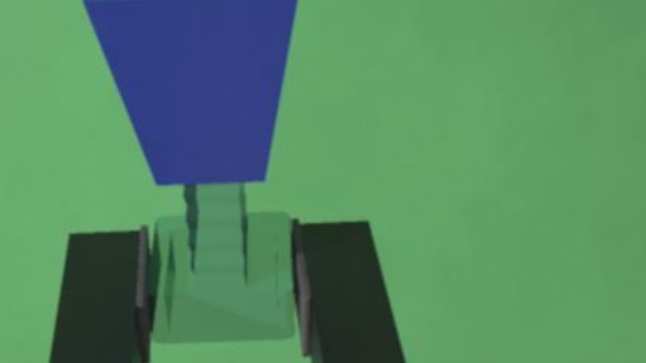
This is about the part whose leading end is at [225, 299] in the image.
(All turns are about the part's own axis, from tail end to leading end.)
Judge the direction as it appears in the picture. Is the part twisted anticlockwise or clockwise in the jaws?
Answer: clockwise
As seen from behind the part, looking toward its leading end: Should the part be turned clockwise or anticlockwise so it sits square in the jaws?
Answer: anticlockwise
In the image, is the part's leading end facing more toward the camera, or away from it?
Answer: away
